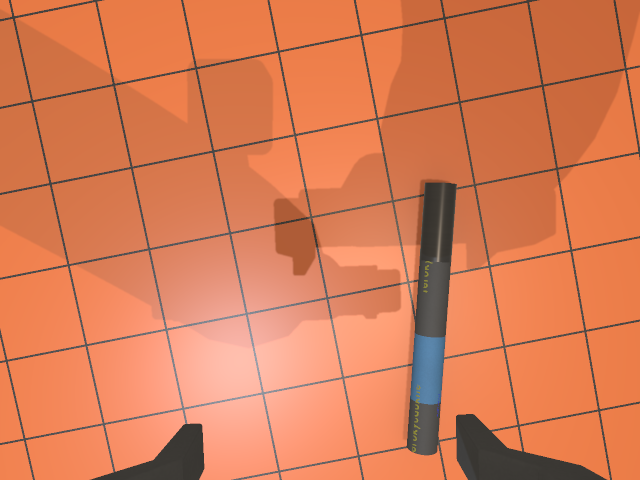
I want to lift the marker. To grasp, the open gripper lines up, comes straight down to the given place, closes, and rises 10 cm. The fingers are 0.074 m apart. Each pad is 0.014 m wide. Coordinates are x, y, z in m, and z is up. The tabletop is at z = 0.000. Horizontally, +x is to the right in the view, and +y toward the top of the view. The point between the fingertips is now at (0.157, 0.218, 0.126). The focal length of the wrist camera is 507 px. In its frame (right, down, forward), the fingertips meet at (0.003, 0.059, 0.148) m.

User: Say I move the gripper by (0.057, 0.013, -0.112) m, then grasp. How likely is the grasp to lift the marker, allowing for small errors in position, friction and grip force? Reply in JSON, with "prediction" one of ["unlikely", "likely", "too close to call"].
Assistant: {"prediction": "unlikely"}

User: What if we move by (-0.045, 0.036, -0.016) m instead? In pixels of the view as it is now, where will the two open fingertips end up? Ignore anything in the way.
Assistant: (71, 316) and (302, 308)

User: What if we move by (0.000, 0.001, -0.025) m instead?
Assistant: (220, 411) and (436, 404)

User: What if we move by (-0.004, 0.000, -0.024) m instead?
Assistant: (207, 415) and (425, 407)
